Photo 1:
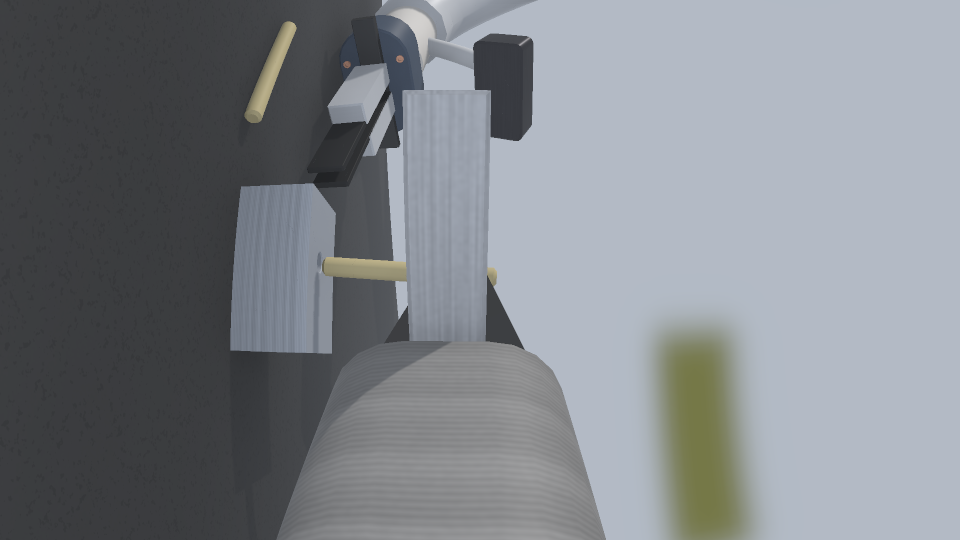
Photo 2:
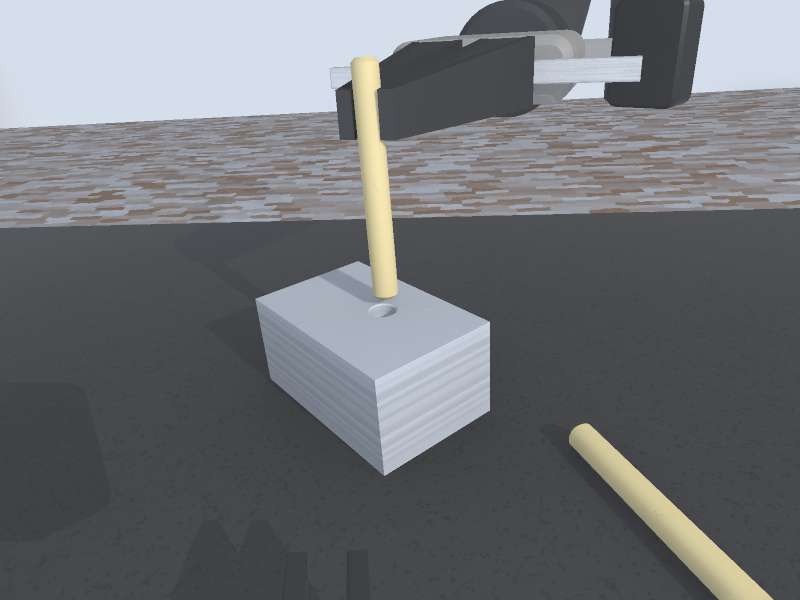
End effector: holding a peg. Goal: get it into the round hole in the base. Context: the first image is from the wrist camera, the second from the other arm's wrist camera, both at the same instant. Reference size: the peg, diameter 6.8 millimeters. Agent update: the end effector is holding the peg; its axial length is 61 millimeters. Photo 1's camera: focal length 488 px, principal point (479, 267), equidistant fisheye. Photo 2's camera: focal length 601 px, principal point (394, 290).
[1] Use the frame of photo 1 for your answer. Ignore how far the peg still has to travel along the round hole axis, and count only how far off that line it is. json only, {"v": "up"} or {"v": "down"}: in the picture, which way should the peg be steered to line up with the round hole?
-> {"v": "up"}
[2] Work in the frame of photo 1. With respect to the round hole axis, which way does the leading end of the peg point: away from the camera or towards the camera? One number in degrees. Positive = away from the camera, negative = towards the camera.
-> 4
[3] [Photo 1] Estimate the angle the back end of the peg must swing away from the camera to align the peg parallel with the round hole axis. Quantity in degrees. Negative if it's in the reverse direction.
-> 4
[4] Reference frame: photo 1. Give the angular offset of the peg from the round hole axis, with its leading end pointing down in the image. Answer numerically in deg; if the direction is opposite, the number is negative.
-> -4
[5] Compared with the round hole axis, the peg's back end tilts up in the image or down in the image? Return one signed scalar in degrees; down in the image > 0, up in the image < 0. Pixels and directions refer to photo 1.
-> 4
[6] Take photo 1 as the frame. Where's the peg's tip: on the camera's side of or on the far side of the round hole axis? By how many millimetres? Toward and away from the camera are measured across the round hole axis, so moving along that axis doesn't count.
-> Camera's side, 3 mm
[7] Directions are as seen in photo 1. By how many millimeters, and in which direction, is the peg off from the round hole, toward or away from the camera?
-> 3 mm toward the camera
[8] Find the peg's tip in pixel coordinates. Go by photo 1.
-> (323, 266)
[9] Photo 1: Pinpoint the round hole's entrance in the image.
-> (319, 262)
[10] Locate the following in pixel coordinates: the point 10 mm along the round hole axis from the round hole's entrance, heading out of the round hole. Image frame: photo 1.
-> (346, 262)
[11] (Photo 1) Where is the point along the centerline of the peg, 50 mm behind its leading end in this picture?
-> (464, 275)
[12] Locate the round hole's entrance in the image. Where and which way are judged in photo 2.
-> (382, 310)
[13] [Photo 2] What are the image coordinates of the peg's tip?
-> (386, 297)
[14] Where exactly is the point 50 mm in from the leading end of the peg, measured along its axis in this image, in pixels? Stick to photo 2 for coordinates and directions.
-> (368, 105)
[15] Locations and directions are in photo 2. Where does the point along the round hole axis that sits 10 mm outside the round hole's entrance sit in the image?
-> (379, 276)
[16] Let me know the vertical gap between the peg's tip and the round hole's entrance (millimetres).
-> 2 mm
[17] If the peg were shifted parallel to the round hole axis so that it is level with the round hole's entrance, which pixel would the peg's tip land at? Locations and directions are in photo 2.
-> (386, 304)
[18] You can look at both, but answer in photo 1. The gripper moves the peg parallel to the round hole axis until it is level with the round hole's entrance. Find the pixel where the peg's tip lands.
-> (317, 266)
